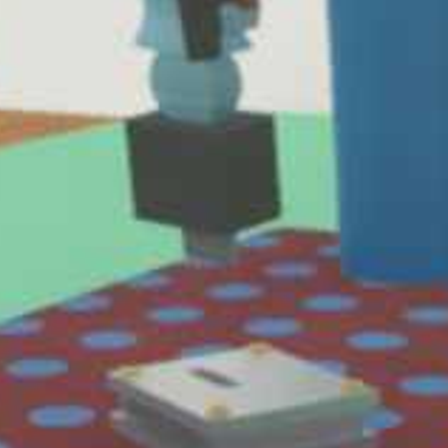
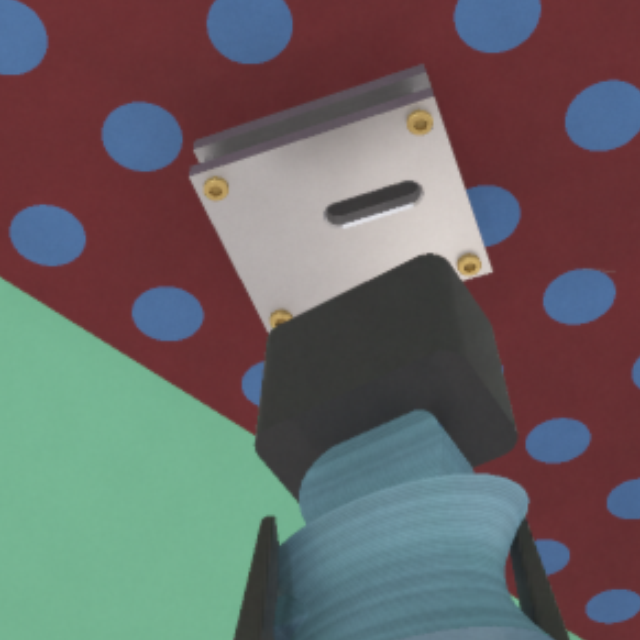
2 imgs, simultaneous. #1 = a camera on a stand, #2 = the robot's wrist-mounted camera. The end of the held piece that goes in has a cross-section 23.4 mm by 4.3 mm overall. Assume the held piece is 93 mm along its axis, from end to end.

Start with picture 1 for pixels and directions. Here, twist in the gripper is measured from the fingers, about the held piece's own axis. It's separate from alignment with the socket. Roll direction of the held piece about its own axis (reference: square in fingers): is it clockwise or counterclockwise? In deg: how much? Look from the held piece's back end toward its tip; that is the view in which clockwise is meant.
counterclockwise, 28°
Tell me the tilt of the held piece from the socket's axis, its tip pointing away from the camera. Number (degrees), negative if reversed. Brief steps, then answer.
If it were straight, the held piece would be seen about 78° from end-on
It's seen about 73° from end-on
Its back end leans 78 - 73 = 5° toward the camera, so its tip points away from the camera
So: 5
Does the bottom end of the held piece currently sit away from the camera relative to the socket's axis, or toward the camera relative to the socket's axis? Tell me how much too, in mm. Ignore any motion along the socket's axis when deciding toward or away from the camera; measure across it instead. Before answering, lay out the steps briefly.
Picture 1: tip at (211, 259), socket at (214, 376)
Picture 2: tip at (376, 298), socket at (373, 205)
Let g be the gap along the axis, d the offset away from picture 1's camera, and s the offset to the right in picture 1
s ≈ -0.2 mm
In picture 1 it looks 36.9 mm out along the axis: 0.96 g + 0.27 d = 36.9
In picture 2 it looks -2.9 mm across the axis (right is positive): 0.94 d - 0.34 s = -2.9
Solving: g = 39.3 mm, d = -3.2 mm
So: toward, 3.2 mm
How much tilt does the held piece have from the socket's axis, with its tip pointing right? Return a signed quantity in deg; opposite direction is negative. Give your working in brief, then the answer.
Tip at (211, 259)
50 mm back along its center line: (197, 102)
If it were straight, that would be at (207, 99)
The difference has a component of 10.5 px left
At about 3.27 px/mm, that's 10.5 / 3.27 = 3.2 mm
Its back end leans asin(3.2 / 50) = 4° that way, so its tip points right
So: 4
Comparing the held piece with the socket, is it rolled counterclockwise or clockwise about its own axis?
counterclockwise
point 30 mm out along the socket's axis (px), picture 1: (212, 285)
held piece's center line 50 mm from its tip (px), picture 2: (385, 462)
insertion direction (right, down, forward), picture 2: [-0.01, -0.49, 0.87]
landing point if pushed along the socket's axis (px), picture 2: (362, 202)
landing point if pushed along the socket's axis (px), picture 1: (213, 379)
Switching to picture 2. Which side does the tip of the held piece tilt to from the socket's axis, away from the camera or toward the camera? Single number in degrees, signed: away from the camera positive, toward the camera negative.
5
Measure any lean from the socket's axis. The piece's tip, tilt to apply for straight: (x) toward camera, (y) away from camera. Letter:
x
